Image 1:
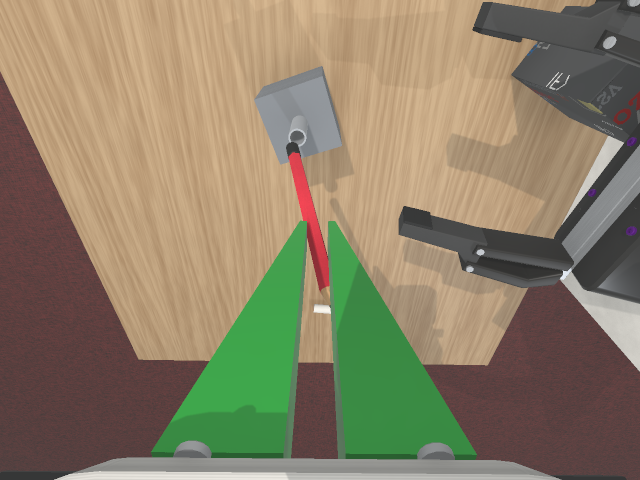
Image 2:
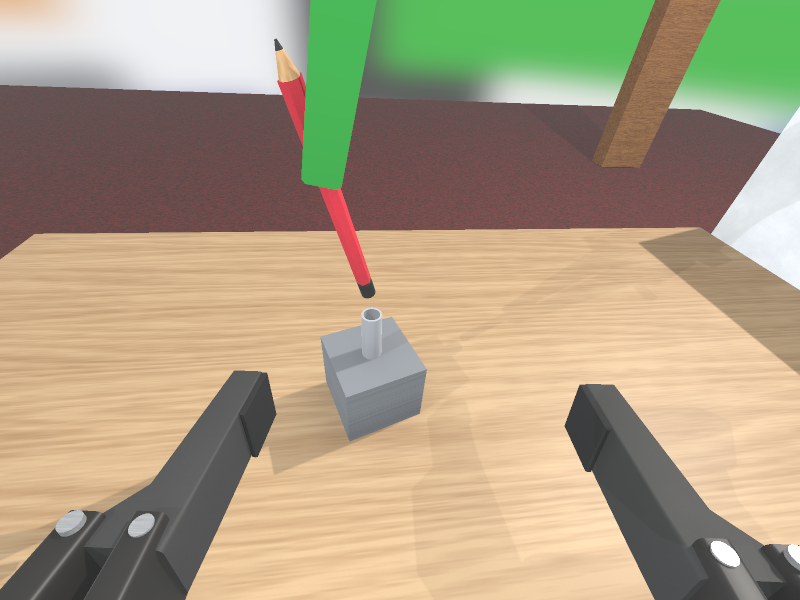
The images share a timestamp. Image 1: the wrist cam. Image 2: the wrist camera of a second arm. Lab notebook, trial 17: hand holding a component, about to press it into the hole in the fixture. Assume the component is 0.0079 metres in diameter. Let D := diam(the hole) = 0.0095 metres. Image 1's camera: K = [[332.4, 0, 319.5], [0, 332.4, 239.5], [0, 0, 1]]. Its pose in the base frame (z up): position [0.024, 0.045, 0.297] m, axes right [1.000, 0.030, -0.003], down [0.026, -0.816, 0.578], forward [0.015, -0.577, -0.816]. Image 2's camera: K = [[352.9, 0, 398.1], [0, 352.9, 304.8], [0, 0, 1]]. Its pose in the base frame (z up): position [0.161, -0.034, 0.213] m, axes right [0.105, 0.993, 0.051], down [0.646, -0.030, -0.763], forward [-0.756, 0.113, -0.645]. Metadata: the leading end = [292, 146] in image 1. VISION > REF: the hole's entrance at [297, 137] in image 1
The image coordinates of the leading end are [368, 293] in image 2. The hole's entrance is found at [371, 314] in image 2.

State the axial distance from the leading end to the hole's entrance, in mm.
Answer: 13
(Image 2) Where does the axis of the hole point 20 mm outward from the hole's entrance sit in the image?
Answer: [371, 286]
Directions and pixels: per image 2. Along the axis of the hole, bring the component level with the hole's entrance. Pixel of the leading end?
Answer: [369, 311]
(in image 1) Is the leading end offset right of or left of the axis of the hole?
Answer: left
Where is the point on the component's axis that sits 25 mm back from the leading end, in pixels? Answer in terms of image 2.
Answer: [357, 262]
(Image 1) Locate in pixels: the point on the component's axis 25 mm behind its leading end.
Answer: [298, 170]
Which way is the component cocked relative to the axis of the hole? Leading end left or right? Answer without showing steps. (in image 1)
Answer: left
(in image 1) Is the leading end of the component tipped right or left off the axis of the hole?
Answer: left
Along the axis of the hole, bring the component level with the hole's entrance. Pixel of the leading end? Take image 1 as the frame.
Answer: [293, 139]
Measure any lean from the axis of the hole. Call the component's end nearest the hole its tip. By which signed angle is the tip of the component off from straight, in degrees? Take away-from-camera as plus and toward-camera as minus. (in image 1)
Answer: -11°
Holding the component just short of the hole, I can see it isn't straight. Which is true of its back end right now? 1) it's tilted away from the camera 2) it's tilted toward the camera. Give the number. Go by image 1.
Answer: 1
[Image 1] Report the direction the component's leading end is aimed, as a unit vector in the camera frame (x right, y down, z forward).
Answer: [-0.20, -0.74, 0.64]
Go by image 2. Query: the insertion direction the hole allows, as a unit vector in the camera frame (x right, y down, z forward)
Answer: [-0.05, 0.76, 0.64]
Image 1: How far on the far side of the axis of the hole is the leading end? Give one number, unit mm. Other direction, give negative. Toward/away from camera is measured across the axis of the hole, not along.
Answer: +2
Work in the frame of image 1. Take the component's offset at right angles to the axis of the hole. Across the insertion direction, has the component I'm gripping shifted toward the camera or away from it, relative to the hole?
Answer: It has shifted away from the camera.
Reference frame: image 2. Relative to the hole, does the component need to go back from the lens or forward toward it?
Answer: Forward toward the lens, 3 mm.
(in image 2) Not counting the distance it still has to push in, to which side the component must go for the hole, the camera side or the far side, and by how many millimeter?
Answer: To the camera side, 3 mm.
